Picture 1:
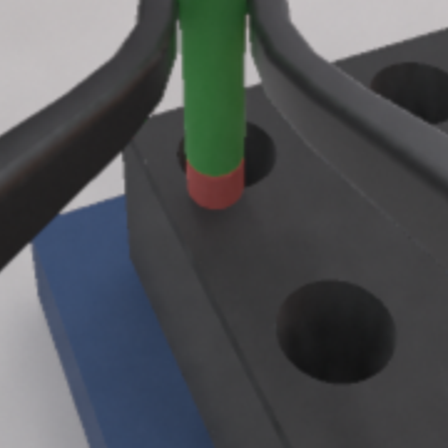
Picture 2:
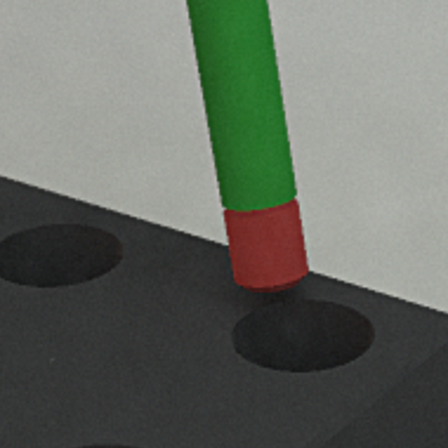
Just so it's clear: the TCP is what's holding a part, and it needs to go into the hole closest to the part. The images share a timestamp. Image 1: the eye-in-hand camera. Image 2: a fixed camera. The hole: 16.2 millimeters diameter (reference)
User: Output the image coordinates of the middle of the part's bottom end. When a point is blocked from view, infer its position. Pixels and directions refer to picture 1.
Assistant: (215, 187)
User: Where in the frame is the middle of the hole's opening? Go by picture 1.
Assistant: (227, 152)
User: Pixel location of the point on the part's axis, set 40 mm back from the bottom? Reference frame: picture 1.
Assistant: (212, 15)
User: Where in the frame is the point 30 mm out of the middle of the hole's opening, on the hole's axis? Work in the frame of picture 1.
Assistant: (225, 2)
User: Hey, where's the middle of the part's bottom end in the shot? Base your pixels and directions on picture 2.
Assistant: (273, 282)
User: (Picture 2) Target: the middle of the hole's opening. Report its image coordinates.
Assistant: (302, 334)
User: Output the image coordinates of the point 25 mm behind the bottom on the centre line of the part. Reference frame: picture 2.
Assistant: (236, 60)
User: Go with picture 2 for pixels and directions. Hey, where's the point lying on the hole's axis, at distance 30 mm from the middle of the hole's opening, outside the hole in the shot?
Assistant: (290, 74)
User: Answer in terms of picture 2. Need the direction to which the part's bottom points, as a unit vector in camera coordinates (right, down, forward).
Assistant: [0.12, 0.86, 0.50]
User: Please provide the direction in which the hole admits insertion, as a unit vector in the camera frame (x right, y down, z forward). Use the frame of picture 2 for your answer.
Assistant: [0.00, 0.76, 0.64]
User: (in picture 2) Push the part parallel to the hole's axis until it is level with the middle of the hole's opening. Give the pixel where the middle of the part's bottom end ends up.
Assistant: (273, 297)
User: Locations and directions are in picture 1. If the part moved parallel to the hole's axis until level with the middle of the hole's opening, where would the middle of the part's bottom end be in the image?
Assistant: (215, 196)
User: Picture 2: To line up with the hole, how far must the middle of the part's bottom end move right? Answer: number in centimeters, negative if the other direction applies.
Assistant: 0.31
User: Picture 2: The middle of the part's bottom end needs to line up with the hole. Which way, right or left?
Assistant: Right
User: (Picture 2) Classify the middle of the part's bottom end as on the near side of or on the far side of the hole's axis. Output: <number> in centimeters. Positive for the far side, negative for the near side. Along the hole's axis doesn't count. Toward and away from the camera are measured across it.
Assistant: 0.89
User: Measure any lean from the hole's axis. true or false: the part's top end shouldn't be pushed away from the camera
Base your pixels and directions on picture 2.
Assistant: true
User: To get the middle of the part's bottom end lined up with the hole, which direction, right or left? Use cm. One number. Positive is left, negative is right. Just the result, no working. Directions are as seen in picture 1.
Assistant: -0.18
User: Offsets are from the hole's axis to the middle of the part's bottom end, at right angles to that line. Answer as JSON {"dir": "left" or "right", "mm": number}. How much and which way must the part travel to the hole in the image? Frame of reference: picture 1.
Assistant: {"dir": "right", "mm": 1.8}
